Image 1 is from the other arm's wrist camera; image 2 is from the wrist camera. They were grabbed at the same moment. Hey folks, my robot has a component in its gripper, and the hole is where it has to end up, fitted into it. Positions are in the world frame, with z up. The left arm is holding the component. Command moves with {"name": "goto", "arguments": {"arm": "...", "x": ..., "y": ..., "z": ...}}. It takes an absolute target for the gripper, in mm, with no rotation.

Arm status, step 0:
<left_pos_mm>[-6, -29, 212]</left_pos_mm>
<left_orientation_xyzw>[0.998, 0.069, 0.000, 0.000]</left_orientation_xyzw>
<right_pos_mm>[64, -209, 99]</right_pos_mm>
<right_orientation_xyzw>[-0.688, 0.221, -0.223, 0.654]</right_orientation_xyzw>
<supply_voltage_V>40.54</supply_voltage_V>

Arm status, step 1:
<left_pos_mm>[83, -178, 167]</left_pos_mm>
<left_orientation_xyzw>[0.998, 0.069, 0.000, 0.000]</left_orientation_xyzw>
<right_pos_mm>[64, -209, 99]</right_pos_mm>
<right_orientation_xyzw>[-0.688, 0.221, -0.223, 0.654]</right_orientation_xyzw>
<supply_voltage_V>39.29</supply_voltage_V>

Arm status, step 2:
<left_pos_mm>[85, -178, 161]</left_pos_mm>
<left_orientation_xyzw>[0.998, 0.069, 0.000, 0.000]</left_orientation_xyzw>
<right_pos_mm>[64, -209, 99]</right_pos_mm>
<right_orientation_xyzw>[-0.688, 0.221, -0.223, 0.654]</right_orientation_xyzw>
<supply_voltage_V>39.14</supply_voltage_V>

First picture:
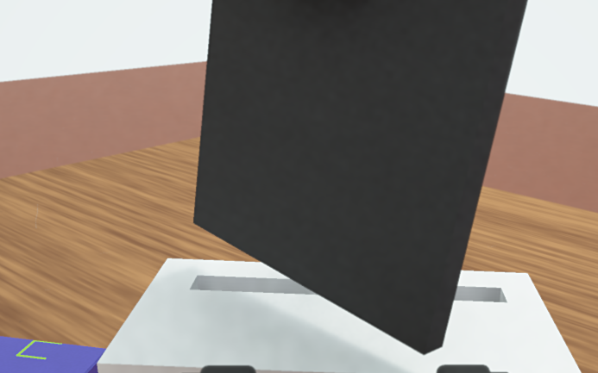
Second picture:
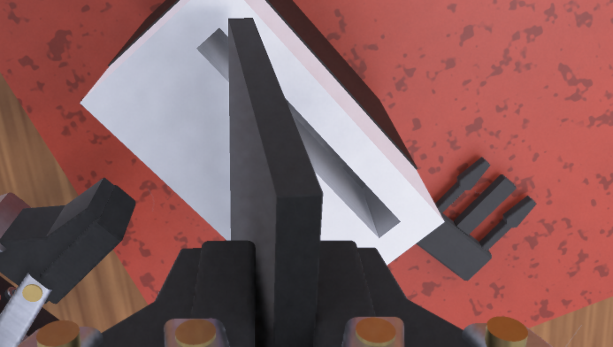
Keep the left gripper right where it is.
{"name": "goto", "arguments": {"arm": "left", "x": 85, "y": -178, "z": 161}}

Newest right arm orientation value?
[-0.688, 0.221, -0.223, 0.654]

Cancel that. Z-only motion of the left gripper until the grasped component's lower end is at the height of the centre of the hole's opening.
{"name": "goto", "arguments": {"arm": "left", "x": 85, "y": -178, "z": 153}}

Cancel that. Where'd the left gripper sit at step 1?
[83, -178, 167]
